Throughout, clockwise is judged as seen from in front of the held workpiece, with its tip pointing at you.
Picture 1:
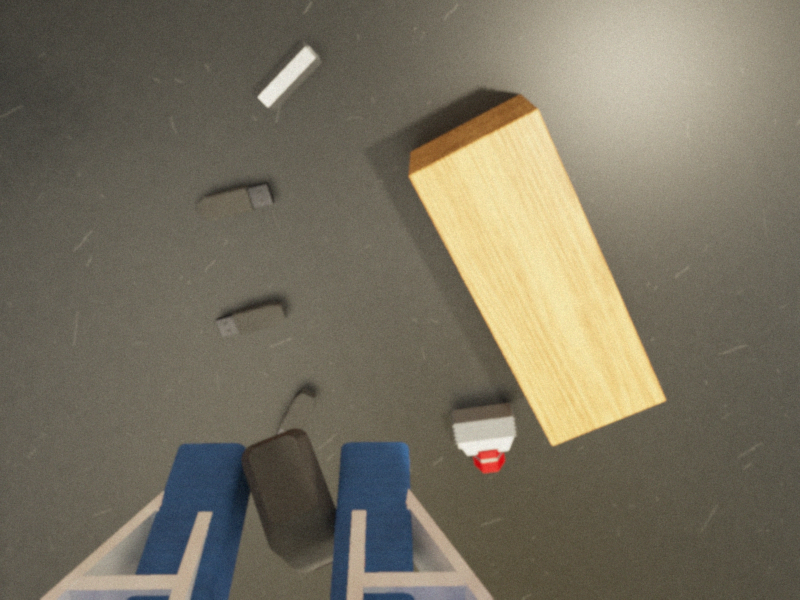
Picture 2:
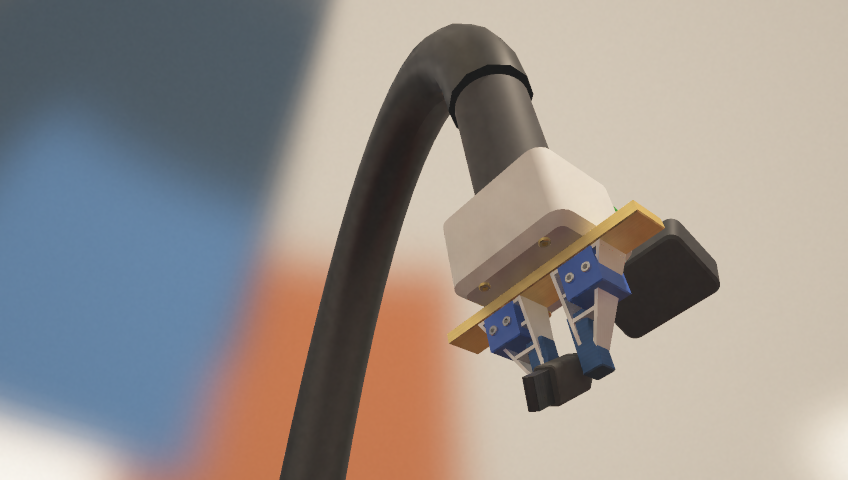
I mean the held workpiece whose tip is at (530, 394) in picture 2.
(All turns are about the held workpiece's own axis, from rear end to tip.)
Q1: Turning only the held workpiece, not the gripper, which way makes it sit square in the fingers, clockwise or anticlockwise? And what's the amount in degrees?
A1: anticlockwise, 23°
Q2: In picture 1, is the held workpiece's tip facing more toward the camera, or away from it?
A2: away
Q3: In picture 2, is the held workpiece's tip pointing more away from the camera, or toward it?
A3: toward
